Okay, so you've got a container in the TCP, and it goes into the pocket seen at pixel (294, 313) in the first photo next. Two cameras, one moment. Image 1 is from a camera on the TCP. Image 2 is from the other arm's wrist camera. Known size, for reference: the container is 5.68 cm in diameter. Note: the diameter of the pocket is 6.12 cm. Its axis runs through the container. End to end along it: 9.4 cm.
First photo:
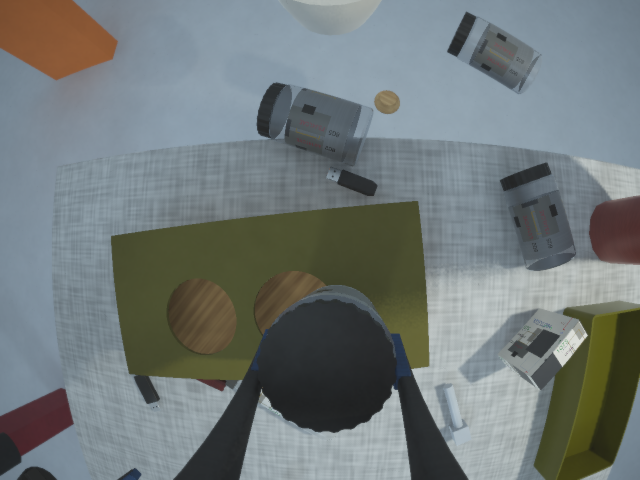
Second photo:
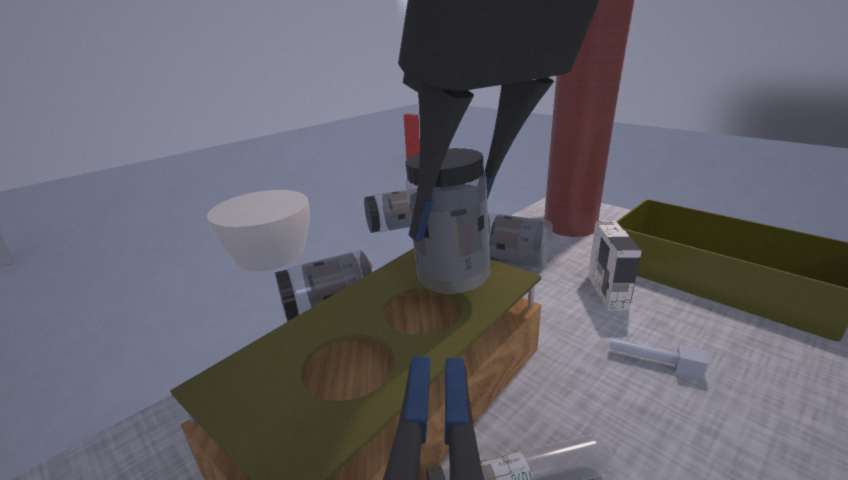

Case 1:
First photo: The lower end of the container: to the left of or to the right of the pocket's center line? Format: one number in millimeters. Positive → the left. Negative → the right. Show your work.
Leading end at (336, 327), pocket at (294, 313)
Gap along the axis ≈ 18.2 mm
Pushed straight in, it lands at (336, 321)
Its miss has a component of 42.5 px to the right
Scale that way ≈ 1.39 px/mm
Offset = 42.5 / 1.39 = 30.6 mm
So: -30.6
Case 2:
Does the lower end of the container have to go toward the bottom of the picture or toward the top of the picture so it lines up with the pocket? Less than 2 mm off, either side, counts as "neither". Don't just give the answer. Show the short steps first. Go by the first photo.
Leading end at (336, 327), pocket at (294, 313)
Gap along the axis ≈ 18.2 mm
Pushed straight in, it lands at (336, 321)
Its miss has a component of 7.6 px toward the bottom of the picture
Scale that way ≈ 1.35 px/mm
Offset = 7.6 / 1.35 = 5.6 mm
So: Up
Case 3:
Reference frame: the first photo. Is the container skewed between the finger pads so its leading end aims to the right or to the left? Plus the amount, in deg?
Right, 3 deg
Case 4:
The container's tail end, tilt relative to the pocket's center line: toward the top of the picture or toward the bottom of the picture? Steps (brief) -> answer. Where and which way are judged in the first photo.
Leading end at (336, 327)
50 mm back along its center line: (332, 344)
If it were straight, that would be at (334, 349)
The difference has a component of 4.9 px toward the top of the picture
At about 1.85 px/mm, that's 4.9 / 1.85 = 2.6 mm
Its tail end leans asin(2.6 / 50) = 3° that way, so its leading end points toward the bottom of the picture
So: Up
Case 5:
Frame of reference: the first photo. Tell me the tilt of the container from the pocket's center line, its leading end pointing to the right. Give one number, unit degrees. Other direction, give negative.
1
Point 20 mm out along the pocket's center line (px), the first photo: (290, 318)
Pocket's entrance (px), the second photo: (422, 309)
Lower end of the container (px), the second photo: (453, 275)
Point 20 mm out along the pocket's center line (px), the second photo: (421, 287)
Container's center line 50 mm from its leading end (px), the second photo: (448, 216)
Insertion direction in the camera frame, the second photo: [0.05, 0.89, 0.45]
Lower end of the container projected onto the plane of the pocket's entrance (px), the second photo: (454, 294)
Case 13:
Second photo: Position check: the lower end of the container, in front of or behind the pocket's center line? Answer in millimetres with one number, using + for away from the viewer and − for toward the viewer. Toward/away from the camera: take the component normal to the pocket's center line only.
17.9
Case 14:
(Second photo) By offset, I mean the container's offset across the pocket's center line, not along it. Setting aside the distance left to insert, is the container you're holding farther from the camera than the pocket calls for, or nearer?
Farther
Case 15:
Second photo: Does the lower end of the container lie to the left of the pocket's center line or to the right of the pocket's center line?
Right
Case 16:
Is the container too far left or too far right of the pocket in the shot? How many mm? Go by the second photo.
Right, 25.5 mm
